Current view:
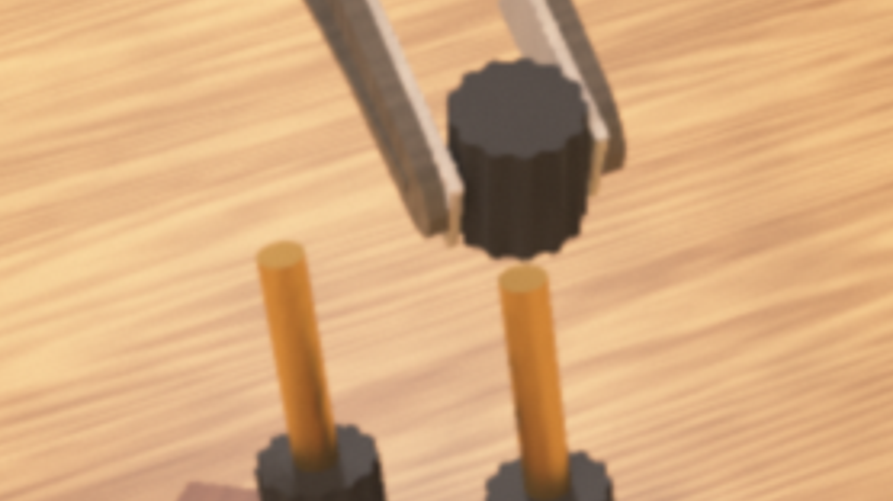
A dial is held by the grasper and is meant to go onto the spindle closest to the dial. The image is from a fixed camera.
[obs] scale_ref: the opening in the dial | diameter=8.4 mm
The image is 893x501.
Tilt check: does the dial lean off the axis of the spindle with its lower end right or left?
left
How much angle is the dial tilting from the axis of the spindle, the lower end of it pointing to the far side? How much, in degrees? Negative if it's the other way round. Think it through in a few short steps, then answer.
If it were straight, the dial would be seen about 58° from end-on
It's seen about 44° from end-on
Its top leans 58 - 44 = 14° to the near side, so its lower end points to the far side
Final answer: 14
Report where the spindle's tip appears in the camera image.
[522, 278]
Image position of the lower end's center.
[517, 211]
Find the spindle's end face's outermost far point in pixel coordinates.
[521, 264]
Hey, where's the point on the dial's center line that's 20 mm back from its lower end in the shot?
[517, 119]
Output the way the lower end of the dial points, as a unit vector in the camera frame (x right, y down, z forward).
[-0.02, 0.65, 0.76]
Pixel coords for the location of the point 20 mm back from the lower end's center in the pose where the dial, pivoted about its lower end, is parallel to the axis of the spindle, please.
[504, 99]
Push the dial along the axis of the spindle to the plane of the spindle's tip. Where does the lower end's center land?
[526, 285]
